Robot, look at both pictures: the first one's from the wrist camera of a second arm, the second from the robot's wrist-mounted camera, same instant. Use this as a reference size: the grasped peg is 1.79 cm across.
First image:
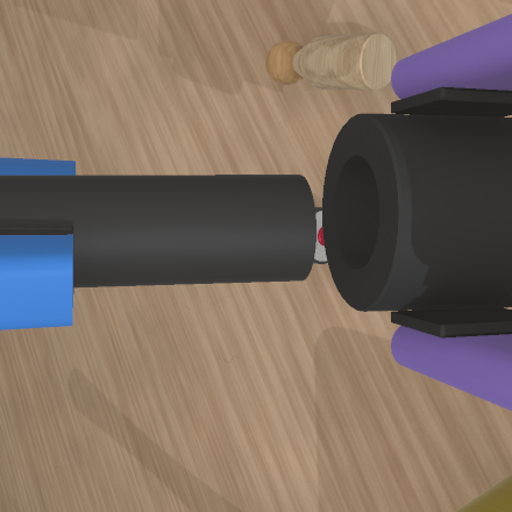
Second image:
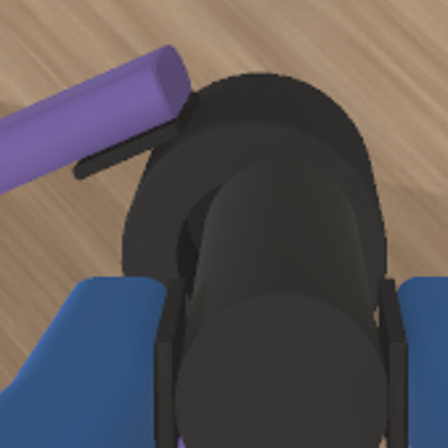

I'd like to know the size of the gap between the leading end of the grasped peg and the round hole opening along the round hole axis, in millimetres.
8 mm
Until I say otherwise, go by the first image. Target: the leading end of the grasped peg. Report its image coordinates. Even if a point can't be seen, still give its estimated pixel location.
(299, 227)
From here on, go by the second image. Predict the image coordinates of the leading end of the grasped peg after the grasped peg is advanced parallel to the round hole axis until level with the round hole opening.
(281, 219)
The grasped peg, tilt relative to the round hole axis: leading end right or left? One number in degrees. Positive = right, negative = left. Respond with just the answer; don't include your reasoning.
0
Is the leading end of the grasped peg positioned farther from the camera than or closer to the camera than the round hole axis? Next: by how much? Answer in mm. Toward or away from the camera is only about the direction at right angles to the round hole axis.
closer, 4 mm
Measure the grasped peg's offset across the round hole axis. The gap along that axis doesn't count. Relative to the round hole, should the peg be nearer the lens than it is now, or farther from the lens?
Farther
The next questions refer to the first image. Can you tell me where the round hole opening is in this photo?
(355, 212)
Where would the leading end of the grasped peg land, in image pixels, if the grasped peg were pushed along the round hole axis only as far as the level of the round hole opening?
(344, 227)
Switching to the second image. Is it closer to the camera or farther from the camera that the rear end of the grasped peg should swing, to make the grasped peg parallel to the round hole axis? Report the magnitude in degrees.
farther, 1 deg
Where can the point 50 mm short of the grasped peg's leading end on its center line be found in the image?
(281, 385)
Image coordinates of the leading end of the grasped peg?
(281, 237)
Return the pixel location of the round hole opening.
(254, 255)
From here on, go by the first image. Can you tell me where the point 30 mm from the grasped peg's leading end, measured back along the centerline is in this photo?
(119, 230)
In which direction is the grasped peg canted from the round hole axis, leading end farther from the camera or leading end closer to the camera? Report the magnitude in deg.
closer, 1 deg
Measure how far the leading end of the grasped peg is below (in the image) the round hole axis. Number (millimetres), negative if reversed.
+3
